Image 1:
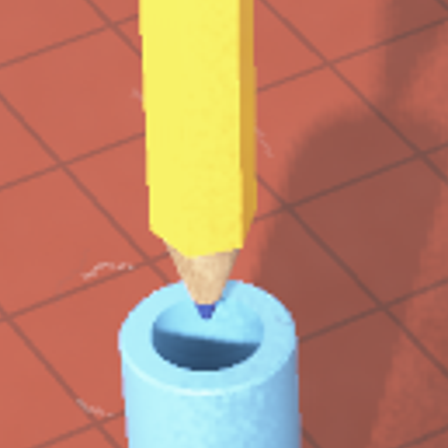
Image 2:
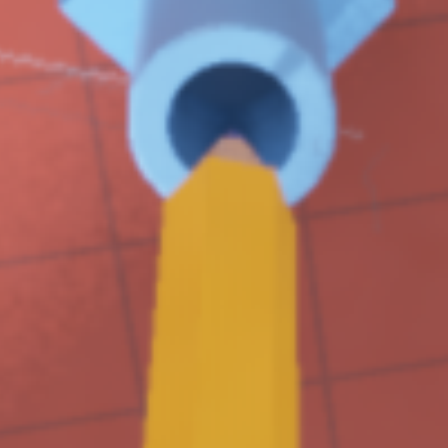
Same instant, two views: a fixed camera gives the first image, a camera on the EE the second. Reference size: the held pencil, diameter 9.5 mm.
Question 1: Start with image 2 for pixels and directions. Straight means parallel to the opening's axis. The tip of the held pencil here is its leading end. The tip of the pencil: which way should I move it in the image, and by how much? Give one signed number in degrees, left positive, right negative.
2°

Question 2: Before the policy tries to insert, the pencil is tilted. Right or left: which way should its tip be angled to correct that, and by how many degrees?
Left, 2 degrees

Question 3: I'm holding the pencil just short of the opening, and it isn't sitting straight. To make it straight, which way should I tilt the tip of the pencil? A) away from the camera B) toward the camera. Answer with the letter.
A
